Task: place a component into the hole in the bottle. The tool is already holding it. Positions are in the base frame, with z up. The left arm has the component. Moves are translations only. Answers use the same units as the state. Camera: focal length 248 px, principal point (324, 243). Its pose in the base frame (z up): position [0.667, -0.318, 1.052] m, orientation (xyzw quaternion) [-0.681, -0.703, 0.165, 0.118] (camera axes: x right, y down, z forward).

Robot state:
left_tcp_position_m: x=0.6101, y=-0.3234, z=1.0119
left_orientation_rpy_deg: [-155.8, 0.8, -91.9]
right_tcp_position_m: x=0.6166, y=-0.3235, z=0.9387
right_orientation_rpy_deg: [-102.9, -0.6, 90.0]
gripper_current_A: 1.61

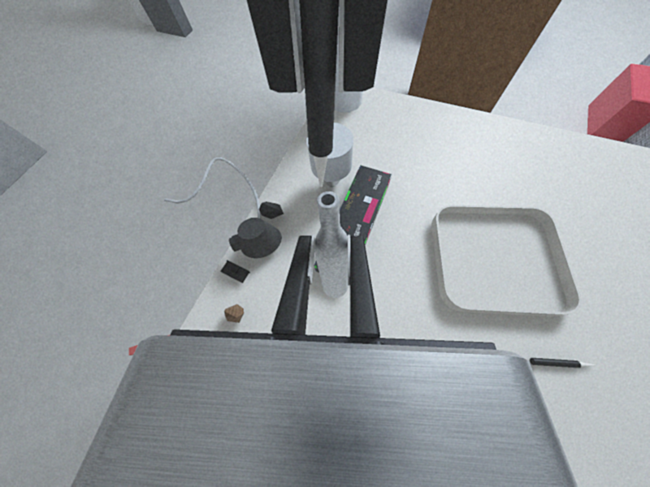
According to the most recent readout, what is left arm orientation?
[-155.8, 0.8, -91.9]
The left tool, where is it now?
x=0.6101, y=-0.3234, z=1.0119
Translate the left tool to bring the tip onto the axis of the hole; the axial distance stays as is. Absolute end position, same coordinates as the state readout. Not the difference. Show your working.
Now at x=0.6101, y=-0.3234, z=1.0119
Move by x=0.0021, y=0.0024, z=0.0002
x: 0.6101 + 0.0021 = 0.6122
y: -0.3234 + 0.0024 = -0.3210
z: 1.0119 + 0.0002 = 1.0121
Answer: x=0.6122, y=-0.3210, z=1.0121
